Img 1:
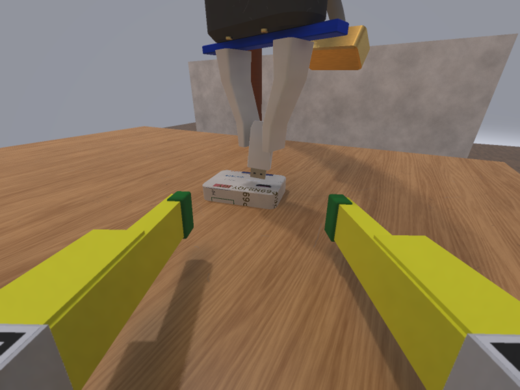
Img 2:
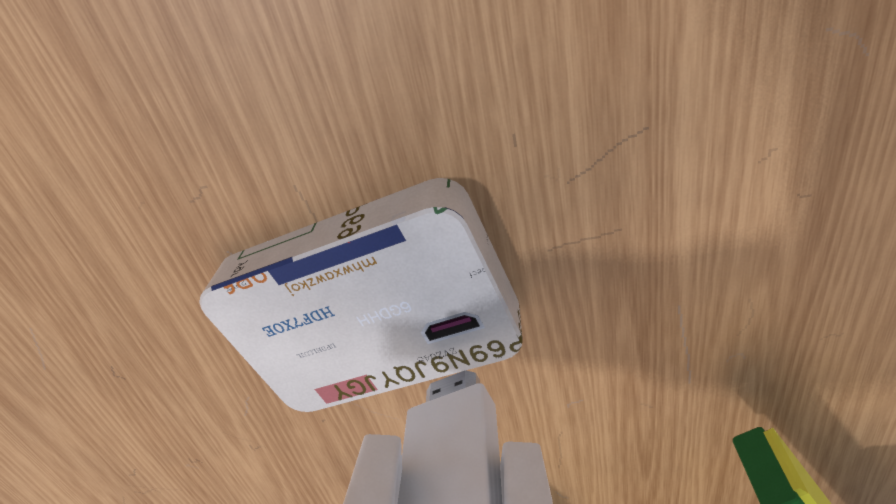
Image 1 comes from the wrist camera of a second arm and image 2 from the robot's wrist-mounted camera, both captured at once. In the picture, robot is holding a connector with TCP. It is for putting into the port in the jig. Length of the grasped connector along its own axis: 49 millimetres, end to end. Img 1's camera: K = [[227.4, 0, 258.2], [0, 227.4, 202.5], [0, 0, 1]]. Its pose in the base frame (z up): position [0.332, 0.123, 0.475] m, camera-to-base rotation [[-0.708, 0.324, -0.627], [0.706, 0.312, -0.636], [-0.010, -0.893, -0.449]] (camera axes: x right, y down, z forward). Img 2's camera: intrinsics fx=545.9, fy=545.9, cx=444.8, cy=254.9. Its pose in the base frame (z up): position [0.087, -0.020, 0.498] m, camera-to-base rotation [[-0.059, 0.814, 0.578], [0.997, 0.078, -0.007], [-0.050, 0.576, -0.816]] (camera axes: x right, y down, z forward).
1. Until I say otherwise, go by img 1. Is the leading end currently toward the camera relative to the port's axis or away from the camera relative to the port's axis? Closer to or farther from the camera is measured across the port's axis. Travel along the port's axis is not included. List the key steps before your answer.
Img 1: leading end at (258, 177), port at (263, 185)
Img 2: leading end at (451, 382), port at (450, 326)
Let g be the gap along the axis, d the offset away from img 1's camera, and s the offset to the right in img 1
s ≈ -5.4 mm
In img 1 it looks 7.4 mm out along the axis: 0.92 g + 0.38 d + 0.01 s = 7.4
In img 2 it looks 14.1 mm out along the axis: 0.68 g - 0.53 d - 0.51 s = 14.1
Solving: g = 11.1 mm, d = -7.2 mm
=> Toward
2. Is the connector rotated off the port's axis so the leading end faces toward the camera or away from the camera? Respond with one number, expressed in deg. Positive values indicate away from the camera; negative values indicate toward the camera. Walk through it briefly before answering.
If it were straight, the connector would be seen about 70° from end-on
It's seen about 75° from end-on
Its rear end leans 75 - 70 = 5° away from the camera, so its leading end points toward the camera
=> -5
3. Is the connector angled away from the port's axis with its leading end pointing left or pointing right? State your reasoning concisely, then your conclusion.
Leading end at (258, 177)
30 mm back along its center line: (261, 144)
If it were straight, that would be at (257, 144)
The difference has a component of 3.9 px right
At about 1.16 px/mm, that's 3.9 / 1.16 = 3.4 mm
Its rear end leans asin(3.4 / 30) = 7° that way, so its leading end points left
=> Left
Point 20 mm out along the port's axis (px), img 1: (263, 165)
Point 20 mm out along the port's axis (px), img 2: (447, 385)
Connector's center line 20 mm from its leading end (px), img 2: (450, 441)
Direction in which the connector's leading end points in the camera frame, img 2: [0.02, -0.46, 0.89]
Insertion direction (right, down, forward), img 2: [0.05, -0.58, 0.82]
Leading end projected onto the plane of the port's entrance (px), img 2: (453, 351)
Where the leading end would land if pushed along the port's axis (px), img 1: (258, 188)
